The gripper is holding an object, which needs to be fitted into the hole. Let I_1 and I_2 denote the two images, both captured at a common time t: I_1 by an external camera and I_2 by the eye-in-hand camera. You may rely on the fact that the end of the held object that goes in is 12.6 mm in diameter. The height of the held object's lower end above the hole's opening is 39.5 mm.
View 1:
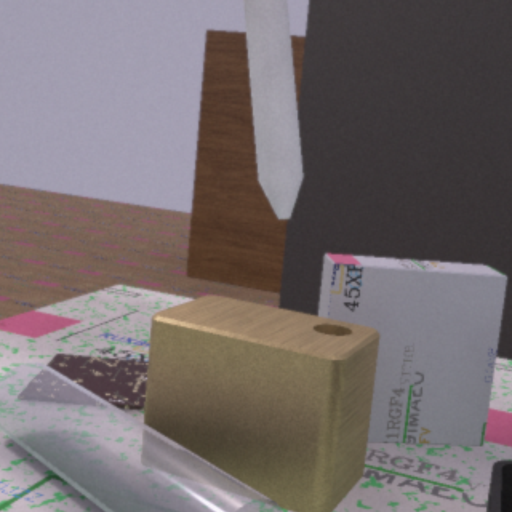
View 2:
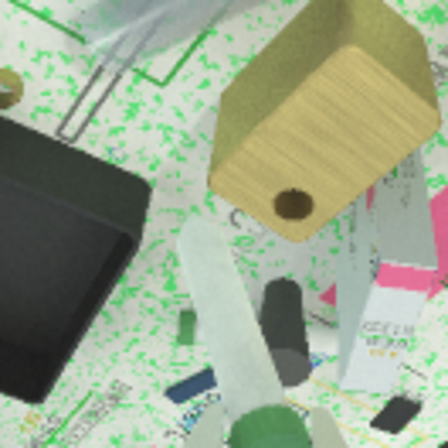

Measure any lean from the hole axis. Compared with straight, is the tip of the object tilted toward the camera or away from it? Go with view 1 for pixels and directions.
The tip is tilted 14.1° toward the camera.
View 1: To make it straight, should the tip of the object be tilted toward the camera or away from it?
The tip should be tilted 14.1° away from the camera.
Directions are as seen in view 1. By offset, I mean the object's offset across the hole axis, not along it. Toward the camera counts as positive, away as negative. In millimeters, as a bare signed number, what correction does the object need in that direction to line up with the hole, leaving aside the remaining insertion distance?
-33.5
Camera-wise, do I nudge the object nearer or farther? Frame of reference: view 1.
farther
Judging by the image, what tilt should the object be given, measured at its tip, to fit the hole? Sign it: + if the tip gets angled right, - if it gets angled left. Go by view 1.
-11.0°
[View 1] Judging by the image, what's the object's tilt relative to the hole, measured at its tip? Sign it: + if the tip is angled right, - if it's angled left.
11.0°
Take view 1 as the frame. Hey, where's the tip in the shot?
(284, 218)
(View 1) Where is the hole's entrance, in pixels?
(332, 329)
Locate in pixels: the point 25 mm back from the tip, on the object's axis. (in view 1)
(276, 131)
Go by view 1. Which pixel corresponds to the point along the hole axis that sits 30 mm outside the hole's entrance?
(342, 240)
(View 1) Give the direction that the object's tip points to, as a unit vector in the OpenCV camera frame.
[0.09, 0.99, -0.11]
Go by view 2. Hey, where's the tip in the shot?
(192, 218)
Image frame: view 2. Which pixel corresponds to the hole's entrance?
(293, 205)
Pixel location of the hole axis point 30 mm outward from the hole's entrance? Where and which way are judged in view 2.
(291, 270)
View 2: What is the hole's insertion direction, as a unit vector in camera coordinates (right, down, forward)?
[0.00, -0.79, 0.62]
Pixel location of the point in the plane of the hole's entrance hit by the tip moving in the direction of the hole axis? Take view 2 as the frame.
(206, 132)
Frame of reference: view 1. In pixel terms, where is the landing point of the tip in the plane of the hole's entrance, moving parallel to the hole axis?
(271, 354)
